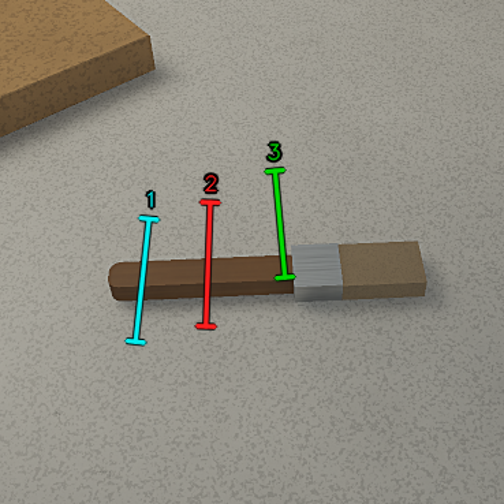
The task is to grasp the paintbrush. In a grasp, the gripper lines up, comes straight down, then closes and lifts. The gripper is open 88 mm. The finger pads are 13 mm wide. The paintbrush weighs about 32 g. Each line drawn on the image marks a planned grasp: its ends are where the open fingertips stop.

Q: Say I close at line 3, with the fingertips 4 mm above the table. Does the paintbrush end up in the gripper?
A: No.
